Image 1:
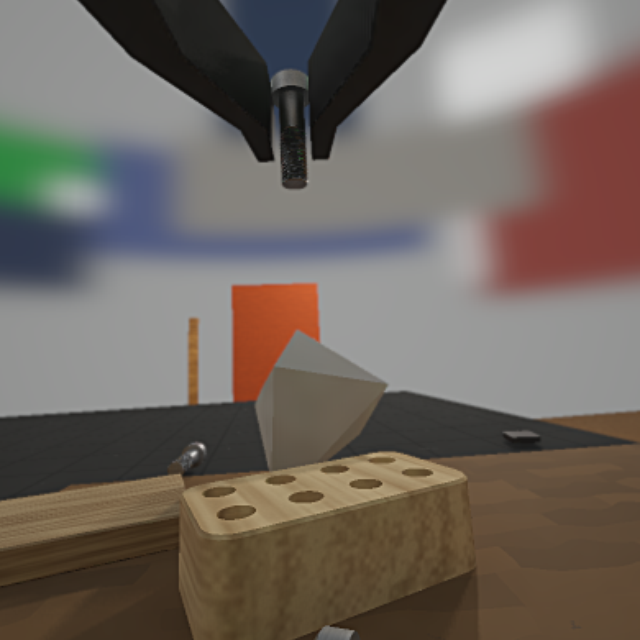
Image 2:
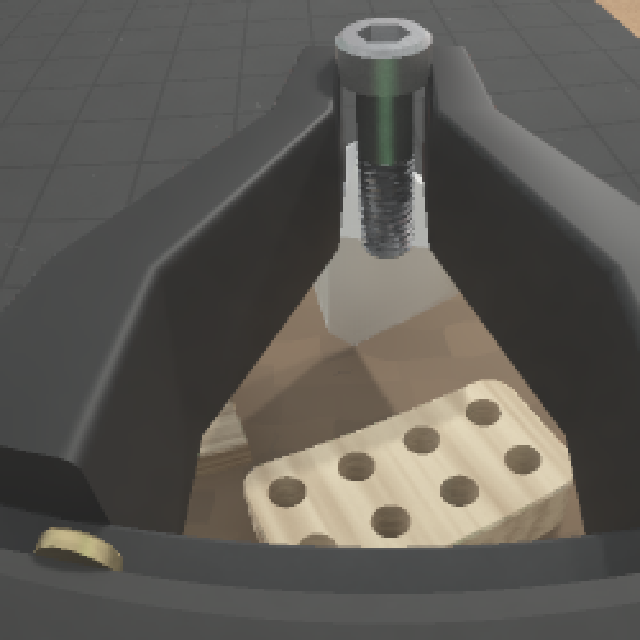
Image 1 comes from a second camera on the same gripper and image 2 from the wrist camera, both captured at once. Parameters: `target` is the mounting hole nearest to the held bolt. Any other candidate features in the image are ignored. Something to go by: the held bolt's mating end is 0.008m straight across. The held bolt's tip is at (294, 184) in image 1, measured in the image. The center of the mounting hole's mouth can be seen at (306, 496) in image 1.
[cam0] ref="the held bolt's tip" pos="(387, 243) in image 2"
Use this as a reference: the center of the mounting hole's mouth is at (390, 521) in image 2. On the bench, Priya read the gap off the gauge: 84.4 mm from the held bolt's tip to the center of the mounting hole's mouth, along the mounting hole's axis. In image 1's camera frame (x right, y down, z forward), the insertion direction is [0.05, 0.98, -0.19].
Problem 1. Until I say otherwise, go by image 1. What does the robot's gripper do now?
It's lined up and straight, so guide it straight in.
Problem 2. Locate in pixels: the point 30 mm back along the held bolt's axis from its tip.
(290, 93)
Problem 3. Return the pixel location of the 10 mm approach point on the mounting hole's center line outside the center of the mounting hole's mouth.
(304, 454)
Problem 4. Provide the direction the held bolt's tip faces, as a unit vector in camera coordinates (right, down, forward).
[0.05, 0.98, -0.19]
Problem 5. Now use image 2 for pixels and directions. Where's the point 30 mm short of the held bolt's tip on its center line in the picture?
(383, 61)
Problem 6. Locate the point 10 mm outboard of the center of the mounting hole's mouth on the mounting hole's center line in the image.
(390, 500)
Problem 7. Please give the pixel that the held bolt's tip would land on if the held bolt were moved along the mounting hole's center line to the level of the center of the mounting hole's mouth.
(392, 521)
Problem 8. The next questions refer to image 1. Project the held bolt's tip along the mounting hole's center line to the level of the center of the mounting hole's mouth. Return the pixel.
(307, 496)
